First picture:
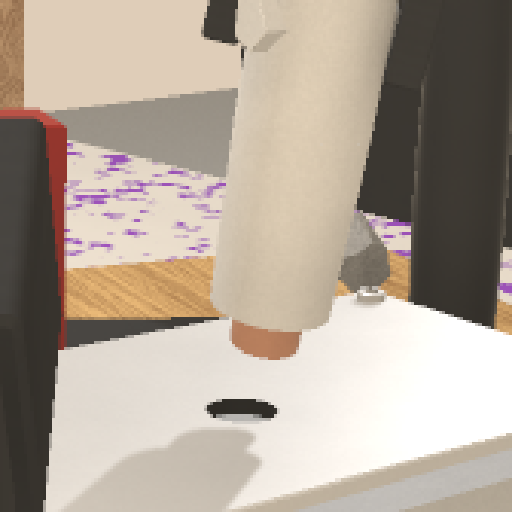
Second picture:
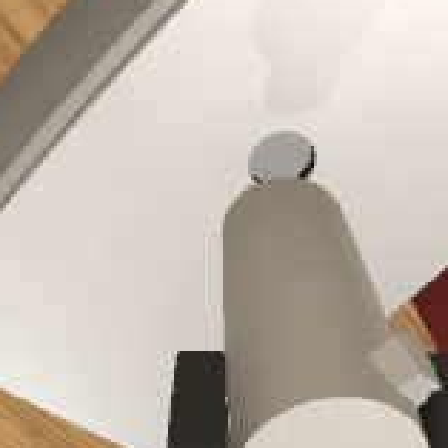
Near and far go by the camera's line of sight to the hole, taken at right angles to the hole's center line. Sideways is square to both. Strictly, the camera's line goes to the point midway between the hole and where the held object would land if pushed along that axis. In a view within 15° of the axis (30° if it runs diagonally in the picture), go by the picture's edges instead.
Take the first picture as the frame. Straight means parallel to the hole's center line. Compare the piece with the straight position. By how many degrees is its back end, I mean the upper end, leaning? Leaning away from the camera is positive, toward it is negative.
-7°

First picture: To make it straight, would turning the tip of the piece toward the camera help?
Yes

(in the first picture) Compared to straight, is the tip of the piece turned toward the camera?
No

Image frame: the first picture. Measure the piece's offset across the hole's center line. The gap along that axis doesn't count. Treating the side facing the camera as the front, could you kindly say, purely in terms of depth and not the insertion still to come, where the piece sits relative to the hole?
Behind it

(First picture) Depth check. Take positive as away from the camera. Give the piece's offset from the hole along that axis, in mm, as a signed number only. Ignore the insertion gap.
+4

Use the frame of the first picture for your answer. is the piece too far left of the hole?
no

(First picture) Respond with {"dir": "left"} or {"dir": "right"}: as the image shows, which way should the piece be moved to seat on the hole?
{"dir": "left"}

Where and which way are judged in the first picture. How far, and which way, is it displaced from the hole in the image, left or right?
3 mm right

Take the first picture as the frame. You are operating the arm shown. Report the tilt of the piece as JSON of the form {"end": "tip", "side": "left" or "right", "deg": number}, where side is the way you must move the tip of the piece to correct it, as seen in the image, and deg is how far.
{"end": "tip", "side": "right", "deg": 7}

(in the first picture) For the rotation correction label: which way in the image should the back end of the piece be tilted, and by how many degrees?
Left, 7°

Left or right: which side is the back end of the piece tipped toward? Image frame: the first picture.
Right
